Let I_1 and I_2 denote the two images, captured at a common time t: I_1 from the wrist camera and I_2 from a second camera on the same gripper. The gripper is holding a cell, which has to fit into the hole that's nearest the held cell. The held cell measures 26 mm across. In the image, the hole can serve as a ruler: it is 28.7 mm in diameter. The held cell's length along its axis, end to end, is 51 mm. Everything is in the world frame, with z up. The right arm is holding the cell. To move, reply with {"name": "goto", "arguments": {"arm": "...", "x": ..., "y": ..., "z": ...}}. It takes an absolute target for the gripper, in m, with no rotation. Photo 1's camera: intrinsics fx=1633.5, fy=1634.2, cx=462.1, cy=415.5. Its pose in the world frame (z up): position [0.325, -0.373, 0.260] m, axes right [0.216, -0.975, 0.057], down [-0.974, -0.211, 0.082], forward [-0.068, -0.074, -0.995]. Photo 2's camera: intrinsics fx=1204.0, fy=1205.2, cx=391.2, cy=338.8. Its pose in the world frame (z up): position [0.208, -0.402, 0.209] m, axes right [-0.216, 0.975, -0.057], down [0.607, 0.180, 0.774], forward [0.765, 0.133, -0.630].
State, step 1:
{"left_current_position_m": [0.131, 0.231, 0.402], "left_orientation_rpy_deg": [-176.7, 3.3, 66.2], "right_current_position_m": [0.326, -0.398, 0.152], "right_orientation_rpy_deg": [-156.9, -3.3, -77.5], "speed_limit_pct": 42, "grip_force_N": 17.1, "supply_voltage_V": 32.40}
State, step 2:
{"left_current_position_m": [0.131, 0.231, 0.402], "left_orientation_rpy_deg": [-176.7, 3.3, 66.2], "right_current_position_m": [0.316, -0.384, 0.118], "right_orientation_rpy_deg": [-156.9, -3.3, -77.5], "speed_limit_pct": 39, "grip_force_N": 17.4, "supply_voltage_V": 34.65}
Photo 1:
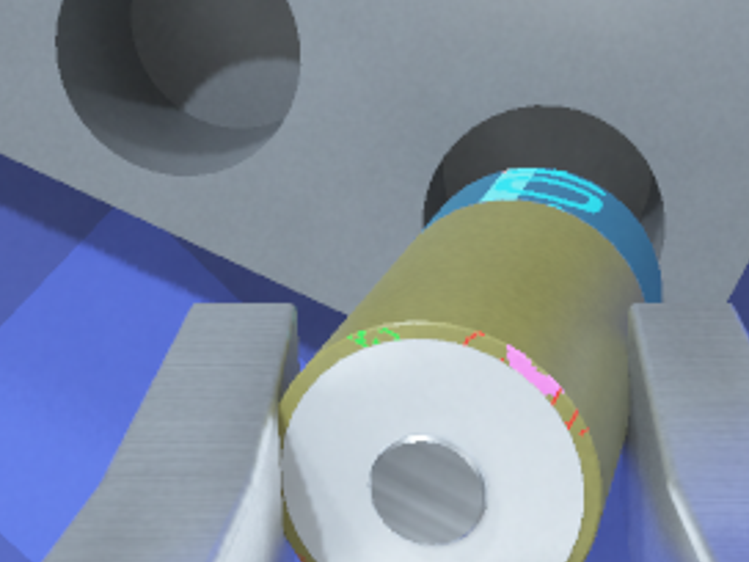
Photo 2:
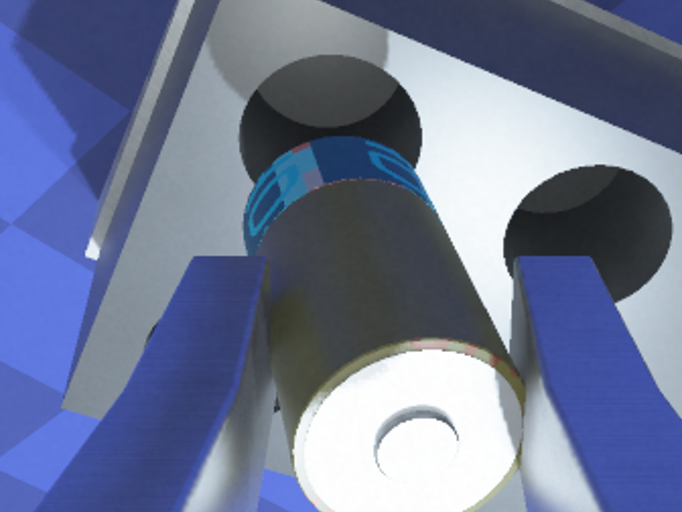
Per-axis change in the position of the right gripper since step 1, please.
[-0.010, 0.014, -0.034]

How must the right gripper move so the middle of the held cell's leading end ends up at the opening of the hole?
{"name": "goto", "arguments": {"arm": "right", "x": 0.324, "y": -0.386, "z": 0.093}}
